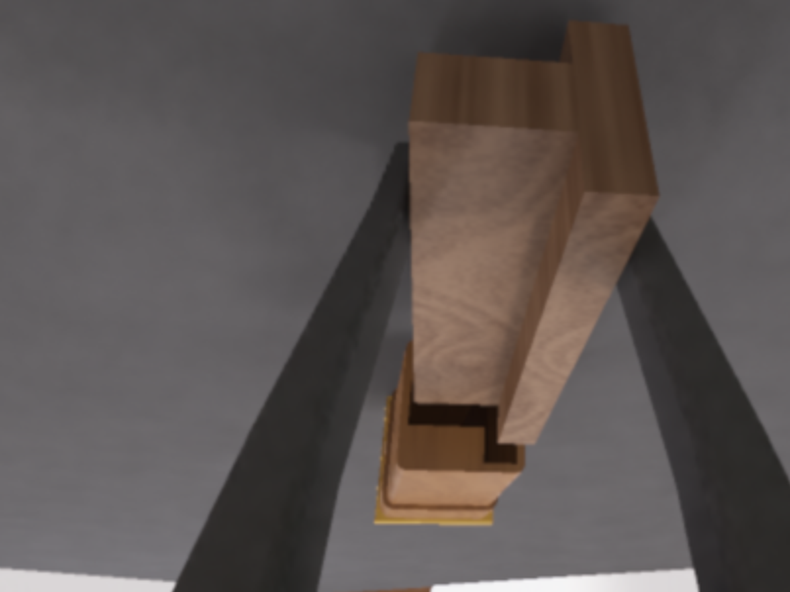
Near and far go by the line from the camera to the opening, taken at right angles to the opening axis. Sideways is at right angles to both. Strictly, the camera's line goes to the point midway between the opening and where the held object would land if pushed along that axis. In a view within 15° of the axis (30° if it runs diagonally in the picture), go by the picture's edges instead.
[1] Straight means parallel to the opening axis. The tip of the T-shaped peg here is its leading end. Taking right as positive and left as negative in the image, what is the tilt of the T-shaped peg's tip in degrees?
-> 5.1°
